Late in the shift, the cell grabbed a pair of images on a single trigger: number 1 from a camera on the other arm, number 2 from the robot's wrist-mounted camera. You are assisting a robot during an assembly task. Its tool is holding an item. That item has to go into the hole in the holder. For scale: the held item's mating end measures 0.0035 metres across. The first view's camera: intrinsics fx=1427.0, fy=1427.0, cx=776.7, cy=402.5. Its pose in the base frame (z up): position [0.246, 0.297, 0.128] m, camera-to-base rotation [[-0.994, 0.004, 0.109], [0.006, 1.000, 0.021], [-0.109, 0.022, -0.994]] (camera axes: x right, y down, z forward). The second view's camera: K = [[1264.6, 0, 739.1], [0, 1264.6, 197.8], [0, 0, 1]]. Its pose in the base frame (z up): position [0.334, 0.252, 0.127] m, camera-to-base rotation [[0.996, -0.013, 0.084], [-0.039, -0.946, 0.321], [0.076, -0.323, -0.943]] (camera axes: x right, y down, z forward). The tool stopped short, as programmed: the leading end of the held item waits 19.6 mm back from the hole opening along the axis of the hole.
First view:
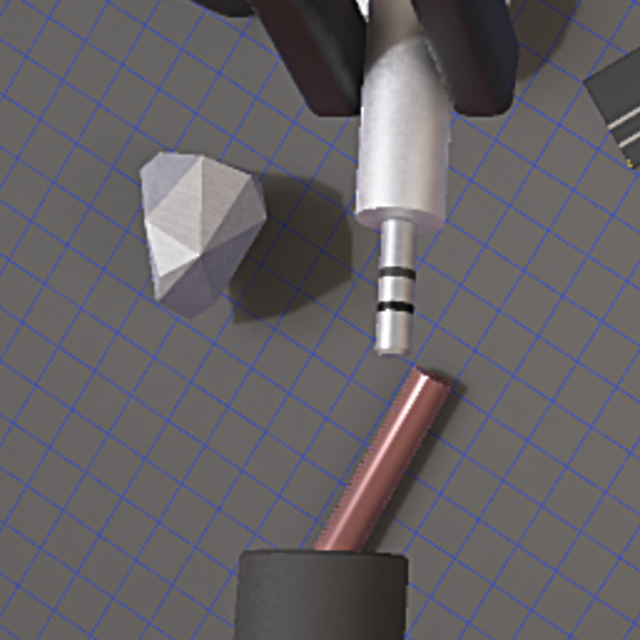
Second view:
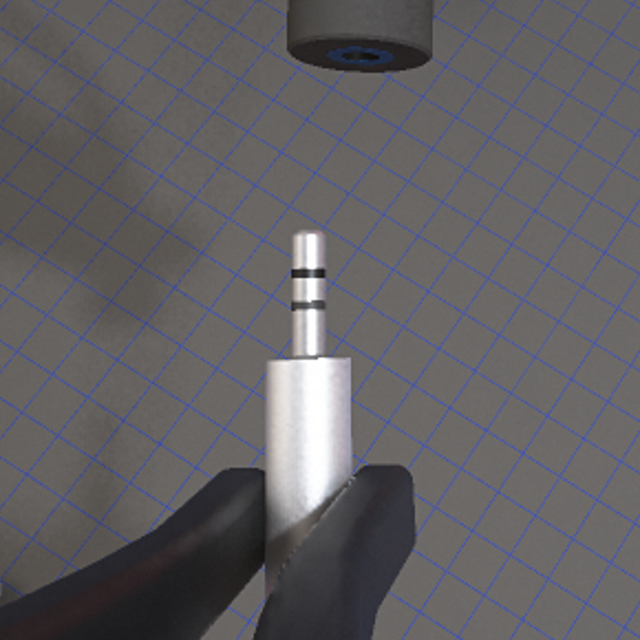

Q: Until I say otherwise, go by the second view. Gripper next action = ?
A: Shift the item 5.1 mm to the right and 1.8 mm nearer to the camera. Then guide it straight in.
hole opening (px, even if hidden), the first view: [325, 553]
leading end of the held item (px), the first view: [393, 356]
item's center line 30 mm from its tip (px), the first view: [408, 72]
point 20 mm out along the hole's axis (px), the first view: [338, 351]
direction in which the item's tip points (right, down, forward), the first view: [0.00, 0.98, -0.19]
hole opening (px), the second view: [360, 56]
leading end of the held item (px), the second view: [308, 231]
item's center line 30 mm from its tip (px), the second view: [309, 509]
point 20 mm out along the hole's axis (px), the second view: [357, 233]
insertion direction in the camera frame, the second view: [-0.03, -0.99, 0.15]
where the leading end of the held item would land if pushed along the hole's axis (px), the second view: [313, 57]
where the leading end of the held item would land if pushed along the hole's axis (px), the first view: [381, 554]

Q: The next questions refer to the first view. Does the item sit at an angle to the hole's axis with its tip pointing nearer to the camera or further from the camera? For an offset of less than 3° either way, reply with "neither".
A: neither

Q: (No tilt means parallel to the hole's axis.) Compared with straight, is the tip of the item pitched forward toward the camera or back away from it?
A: The tip is pitched forward toward the camera.
